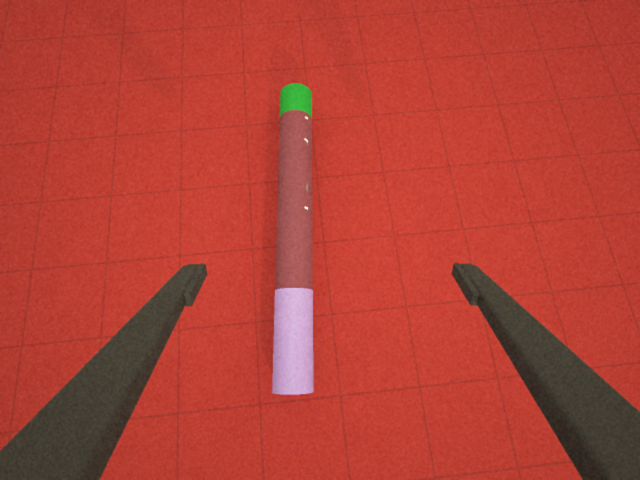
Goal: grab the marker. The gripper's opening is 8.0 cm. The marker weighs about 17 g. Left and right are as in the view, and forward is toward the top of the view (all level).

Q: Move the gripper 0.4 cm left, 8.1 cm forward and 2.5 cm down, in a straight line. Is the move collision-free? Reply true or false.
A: true

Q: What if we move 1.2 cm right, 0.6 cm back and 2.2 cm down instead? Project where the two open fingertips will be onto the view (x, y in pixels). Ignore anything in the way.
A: (253, 295) and (463, 295)

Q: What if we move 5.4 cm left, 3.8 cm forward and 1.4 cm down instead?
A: (89, 179) and (293, 179)

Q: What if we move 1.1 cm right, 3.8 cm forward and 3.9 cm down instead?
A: (263, 206) and (436, 206)

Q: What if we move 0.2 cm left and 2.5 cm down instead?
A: (219, 282) and (423, 281)
